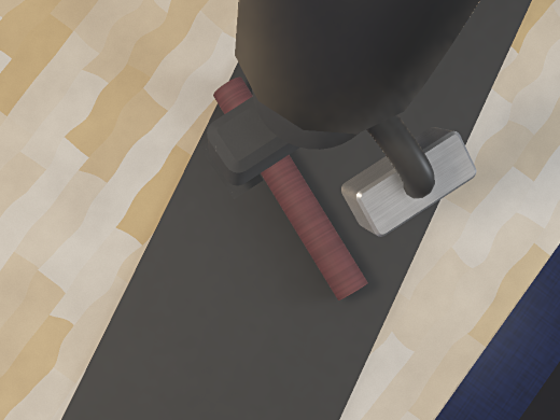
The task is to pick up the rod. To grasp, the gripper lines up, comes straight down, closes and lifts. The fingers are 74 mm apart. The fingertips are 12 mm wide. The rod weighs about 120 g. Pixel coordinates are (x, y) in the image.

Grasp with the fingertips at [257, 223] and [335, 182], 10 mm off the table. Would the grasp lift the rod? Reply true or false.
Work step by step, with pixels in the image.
Way in: clear.
The fingers overlap it by 18 mm from their tips.
Width at the pads: 28 mm
Once gripped, the pads press on it head-on.
Weight: about 120 g
Center of mass: [289, 188], 14 mm horizontally from the middle of where it's gripped
The pads can hold that.
Answer: true
